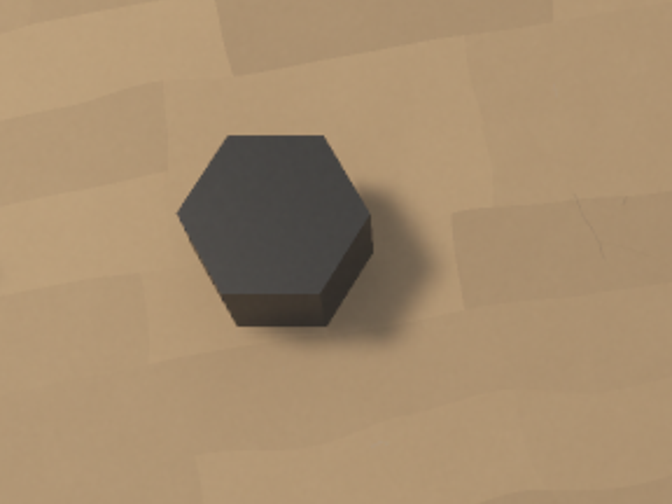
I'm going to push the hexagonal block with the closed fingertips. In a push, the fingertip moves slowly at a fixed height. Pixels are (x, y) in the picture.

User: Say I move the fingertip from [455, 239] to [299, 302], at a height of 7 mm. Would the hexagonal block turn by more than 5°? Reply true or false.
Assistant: true
